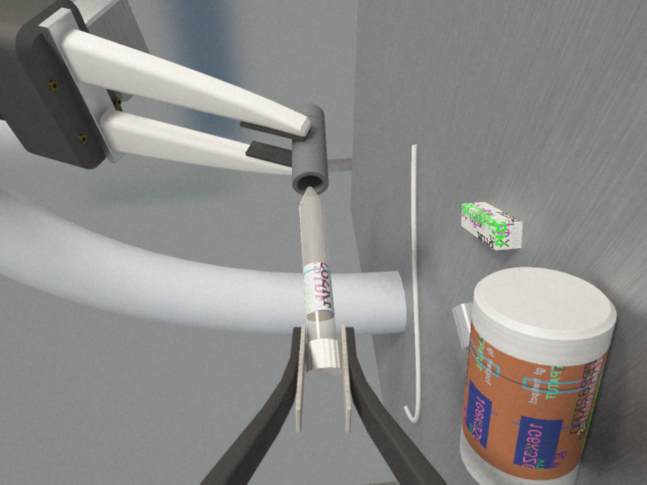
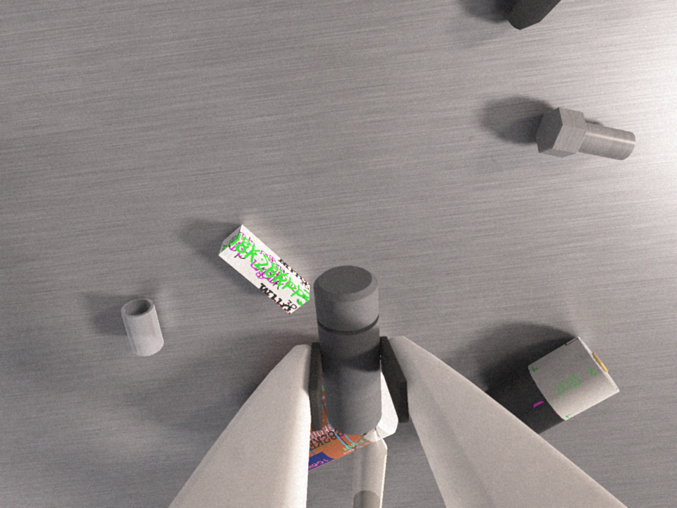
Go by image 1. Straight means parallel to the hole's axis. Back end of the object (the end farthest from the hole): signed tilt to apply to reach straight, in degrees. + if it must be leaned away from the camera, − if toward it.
-4°
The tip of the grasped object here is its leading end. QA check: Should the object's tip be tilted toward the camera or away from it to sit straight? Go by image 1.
The tip should be tilted 4° away from the camera.
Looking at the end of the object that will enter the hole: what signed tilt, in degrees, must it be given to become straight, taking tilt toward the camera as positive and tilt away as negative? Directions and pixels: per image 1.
-4°
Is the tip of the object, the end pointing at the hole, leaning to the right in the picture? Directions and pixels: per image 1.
No
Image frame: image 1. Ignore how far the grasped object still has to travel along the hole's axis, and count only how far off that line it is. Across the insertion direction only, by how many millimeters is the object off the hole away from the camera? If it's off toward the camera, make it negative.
-5.2 mm
